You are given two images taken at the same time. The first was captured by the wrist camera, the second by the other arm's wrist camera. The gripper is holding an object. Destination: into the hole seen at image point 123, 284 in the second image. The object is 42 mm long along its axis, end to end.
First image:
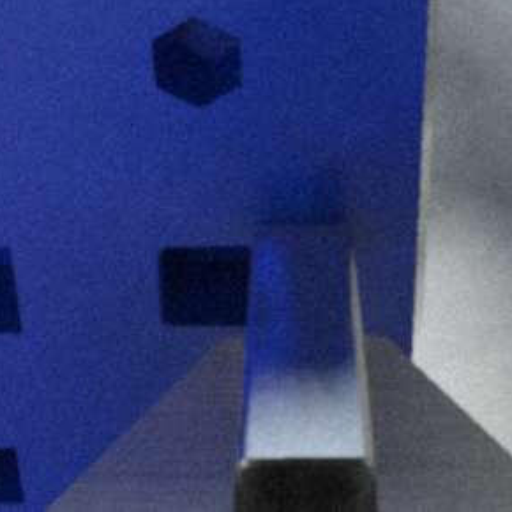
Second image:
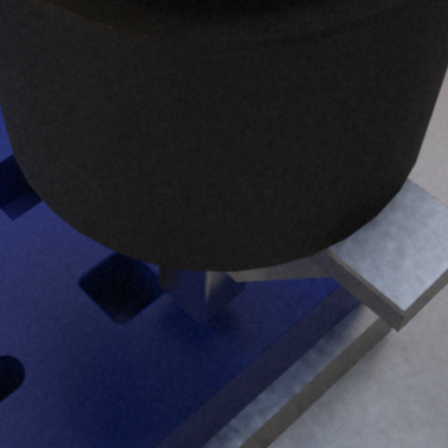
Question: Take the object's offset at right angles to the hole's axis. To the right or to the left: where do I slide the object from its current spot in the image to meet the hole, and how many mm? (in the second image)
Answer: To the left, 17.9 mm
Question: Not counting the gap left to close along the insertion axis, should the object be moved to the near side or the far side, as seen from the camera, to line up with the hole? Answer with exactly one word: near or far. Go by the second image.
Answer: far
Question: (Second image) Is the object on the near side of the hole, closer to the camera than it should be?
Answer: Yes
